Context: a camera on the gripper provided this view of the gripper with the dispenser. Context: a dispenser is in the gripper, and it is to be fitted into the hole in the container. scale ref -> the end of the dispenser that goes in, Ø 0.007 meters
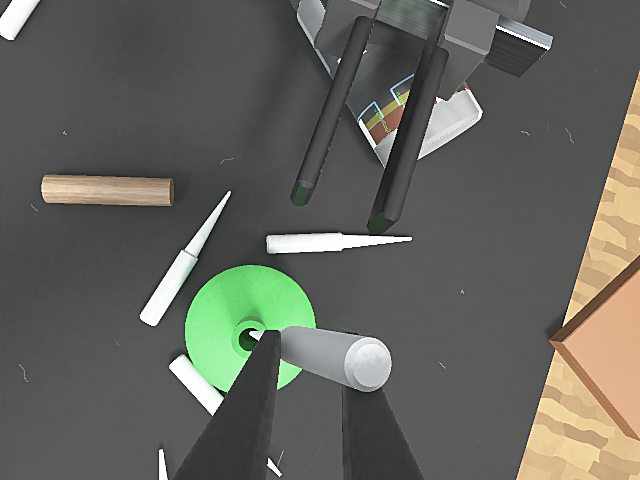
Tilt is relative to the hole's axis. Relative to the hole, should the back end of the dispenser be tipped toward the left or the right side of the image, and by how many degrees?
Toward the left side, 16 degrees

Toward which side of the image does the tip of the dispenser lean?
Left

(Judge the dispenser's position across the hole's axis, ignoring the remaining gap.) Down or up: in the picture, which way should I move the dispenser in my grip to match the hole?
down

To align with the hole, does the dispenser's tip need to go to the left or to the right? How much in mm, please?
0 mm

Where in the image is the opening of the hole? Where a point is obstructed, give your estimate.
(250, 339)

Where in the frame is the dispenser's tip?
(251, 333)

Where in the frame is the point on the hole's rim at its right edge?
(262, 339)

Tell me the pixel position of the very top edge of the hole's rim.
(250, 327)

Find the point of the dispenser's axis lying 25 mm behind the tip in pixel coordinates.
(277, 340)

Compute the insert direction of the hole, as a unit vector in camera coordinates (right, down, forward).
[-0.12, 0.11, 0.99]

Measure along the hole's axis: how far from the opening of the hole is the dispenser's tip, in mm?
Unclear from nearly end-on: probably 3 to 20 mm. A look from the side would help.

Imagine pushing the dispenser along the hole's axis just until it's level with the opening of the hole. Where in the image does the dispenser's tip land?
(251, 330)
